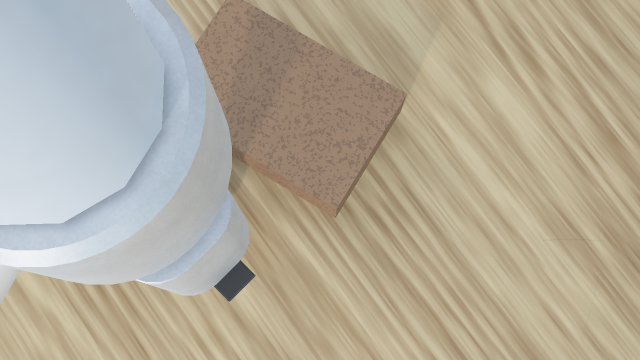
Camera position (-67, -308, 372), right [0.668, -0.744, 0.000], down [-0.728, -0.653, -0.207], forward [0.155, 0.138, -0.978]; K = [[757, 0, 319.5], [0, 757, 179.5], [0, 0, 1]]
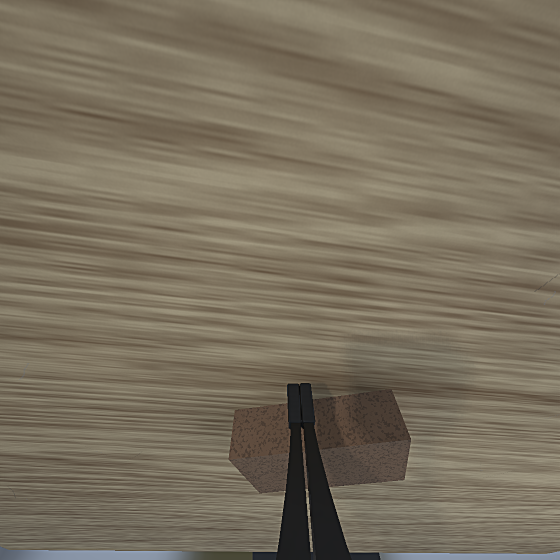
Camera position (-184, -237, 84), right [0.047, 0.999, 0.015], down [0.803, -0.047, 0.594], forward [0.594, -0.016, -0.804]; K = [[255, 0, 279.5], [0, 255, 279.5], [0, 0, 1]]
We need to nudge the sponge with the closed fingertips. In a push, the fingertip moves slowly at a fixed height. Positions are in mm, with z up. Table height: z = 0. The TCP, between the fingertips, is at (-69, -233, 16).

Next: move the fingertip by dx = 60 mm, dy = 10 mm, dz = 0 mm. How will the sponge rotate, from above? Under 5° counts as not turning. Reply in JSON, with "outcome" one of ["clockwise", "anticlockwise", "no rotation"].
{"outcome": "no rotation"}

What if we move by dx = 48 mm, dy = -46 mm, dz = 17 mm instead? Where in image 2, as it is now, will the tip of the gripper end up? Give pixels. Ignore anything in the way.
(216, 469)
